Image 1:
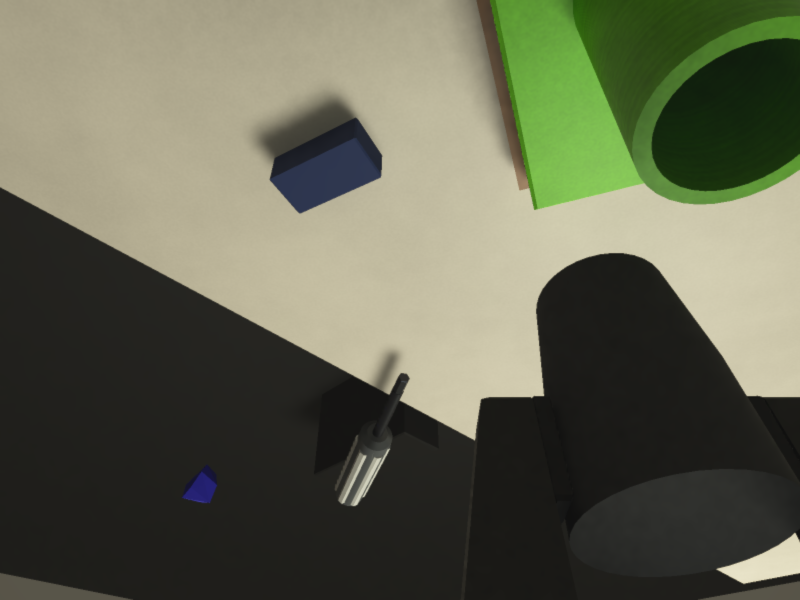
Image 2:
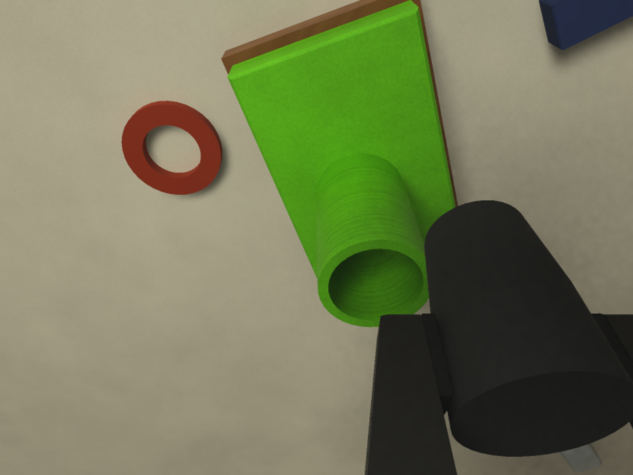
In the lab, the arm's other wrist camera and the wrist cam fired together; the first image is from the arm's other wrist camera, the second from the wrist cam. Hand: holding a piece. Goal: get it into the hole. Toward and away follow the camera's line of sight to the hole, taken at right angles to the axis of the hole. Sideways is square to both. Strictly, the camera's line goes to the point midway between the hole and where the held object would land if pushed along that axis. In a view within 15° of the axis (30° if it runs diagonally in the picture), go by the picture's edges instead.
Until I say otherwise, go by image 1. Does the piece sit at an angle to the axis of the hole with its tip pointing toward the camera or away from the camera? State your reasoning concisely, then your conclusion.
Tip at (599, 302)
30 mm back along its center line: (660, 465)
If it were straight, that would be at (650, 479)
The difference has a component of 10.1 px toward the camera
At about 3.62 px/mm, that's 10.1 / 3.62 = 2.8 mm
Its tail end leans asin(2.8 / 30) = 5° that way, so its tip points away from the camera
So: Away

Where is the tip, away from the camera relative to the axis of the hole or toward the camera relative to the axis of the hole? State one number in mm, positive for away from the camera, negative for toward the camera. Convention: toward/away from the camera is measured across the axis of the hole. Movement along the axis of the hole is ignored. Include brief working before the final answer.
Image 1: tip at (599, 302), hole at (741, 123)
Image 2: tip at (474, 239), hole at (375, 286)
Let g be the gap along the axis, d the offset away from image 1's camera, and s the offset to the right in image 1
s ≈ -27.7 mm
In image 1 it looks 12.4 mm out along the axis: 0.67 g + 0.72 d + 0.15 s = 12.4
In image 2 it looks -6.3 mm out along the axis: 0.67 g - 0.68 d + 0.29 s = -6.3
Solving: g = 13.3 mm, d = 10.6 mm
So: 10.6

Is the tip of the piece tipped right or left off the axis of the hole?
Left

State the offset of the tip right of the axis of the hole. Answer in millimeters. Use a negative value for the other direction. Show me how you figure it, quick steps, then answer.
Tip at (599, 302), hole at (741, 123)
Gap along the axis ≈ 13.2 mm
Pushed straight in, it lands at (583, 246)
Its miss has a component of 192.1 px left
Scale that way ≈ 6.94 px/mm
Offset = 192.1 / 6.94 = 27.7 mm
So: -27.7

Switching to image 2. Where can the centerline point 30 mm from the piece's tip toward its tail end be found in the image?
(522, 368)

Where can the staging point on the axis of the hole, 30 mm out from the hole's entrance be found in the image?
(392, 383)

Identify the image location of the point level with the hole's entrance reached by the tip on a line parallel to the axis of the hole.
(457, 205)

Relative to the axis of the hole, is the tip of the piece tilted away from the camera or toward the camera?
Toward

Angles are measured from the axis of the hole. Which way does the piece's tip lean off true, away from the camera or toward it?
Toward

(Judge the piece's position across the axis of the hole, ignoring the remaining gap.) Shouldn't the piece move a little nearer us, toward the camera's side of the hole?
No

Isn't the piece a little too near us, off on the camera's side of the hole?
Yes
